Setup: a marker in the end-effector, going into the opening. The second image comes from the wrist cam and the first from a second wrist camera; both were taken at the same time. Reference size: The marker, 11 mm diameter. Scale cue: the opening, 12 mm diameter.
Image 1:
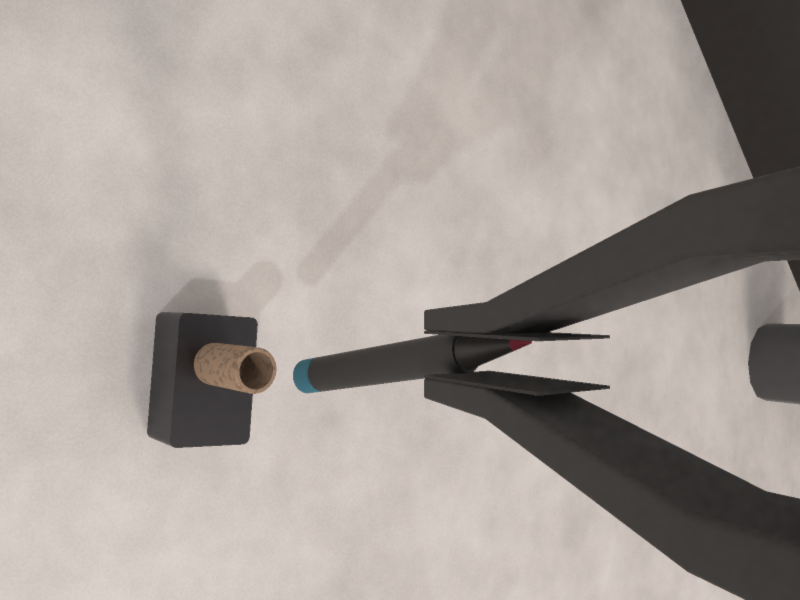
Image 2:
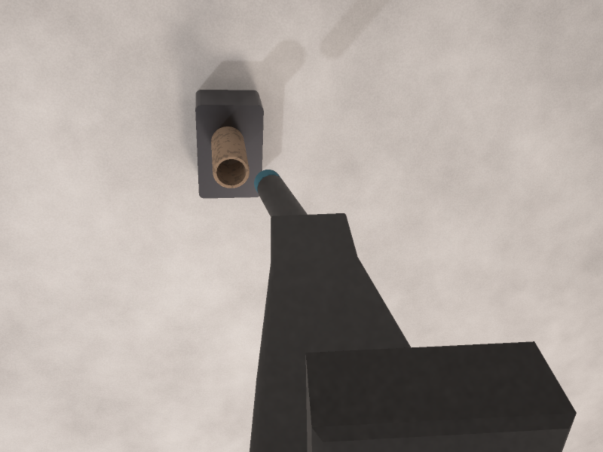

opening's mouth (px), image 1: (256, 370)
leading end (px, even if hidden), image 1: (305, 376)
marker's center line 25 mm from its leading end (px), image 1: (354, 369)
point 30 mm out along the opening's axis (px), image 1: (305, 378)
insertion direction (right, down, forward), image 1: [-0.63, 0.00, 0.78]
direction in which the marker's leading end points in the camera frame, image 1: [-0.68, 0.17, 0.71]
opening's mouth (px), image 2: (231, 172)
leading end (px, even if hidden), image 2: (267, 181)
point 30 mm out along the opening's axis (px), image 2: (235, 208)
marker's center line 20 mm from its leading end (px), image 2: (276, 197)
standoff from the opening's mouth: 7 mm
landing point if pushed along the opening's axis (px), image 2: (265, 174)
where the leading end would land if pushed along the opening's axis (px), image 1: (294, 374)
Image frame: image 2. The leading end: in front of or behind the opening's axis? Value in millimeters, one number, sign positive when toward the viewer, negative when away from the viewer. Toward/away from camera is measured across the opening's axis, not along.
-3
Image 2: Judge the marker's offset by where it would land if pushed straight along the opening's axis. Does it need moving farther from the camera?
No.
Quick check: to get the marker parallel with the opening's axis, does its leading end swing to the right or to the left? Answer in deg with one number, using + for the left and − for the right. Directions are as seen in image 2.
-6
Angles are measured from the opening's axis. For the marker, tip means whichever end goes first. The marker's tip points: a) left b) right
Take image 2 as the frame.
a
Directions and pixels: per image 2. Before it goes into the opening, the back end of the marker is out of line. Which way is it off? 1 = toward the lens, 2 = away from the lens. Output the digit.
1
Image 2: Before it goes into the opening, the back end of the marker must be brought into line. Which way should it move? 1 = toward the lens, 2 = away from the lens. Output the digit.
2
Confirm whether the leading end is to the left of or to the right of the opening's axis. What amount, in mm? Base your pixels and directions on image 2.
right, 14 mm
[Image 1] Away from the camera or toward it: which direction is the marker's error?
Away from the camera.
